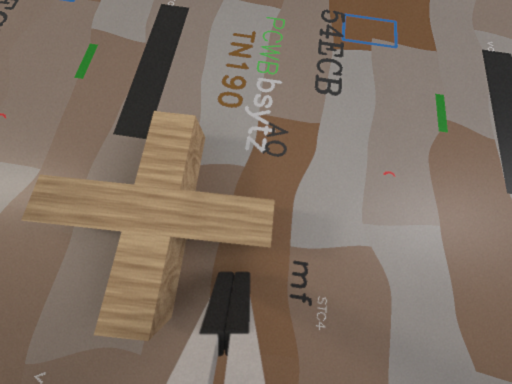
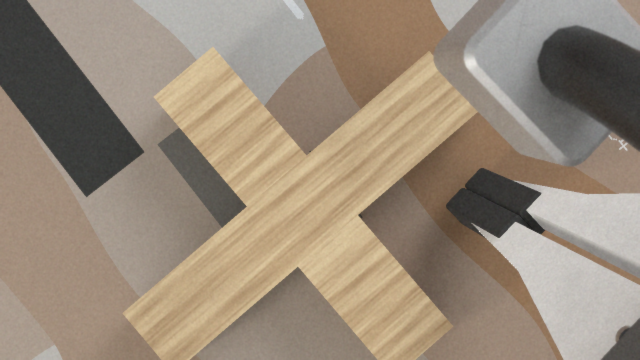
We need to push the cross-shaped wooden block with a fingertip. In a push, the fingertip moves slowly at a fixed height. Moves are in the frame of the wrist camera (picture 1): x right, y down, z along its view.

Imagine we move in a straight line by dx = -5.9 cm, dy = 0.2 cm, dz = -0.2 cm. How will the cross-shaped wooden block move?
It slides, and turns clockwise by about 25° (seen from above).

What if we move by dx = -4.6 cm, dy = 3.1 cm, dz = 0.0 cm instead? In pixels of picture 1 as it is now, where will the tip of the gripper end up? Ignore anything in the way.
[159, 330]
